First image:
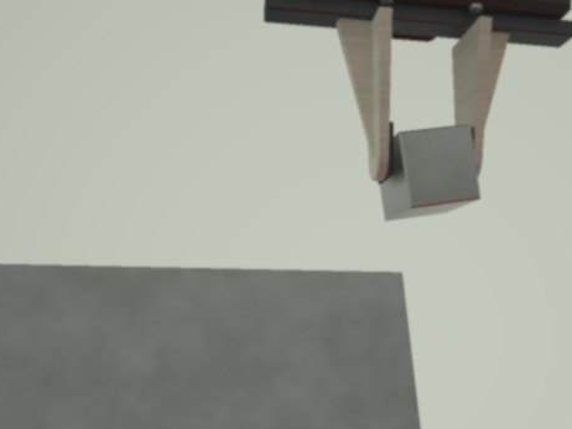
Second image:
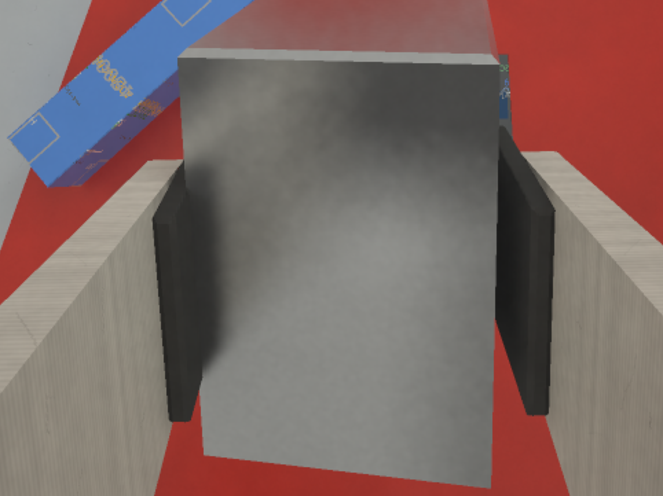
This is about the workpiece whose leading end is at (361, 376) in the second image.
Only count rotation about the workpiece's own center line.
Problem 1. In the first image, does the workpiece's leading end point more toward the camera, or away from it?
toward
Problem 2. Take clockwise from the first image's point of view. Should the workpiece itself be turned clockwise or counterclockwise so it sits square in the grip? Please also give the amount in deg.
clockwise, 9 deg
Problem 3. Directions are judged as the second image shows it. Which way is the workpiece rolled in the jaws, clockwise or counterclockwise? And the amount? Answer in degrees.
clockwise, 9 deg
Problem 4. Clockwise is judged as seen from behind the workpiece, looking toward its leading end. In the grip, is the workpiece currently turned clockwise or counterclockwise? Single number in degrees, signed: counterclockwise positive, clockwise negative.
-9
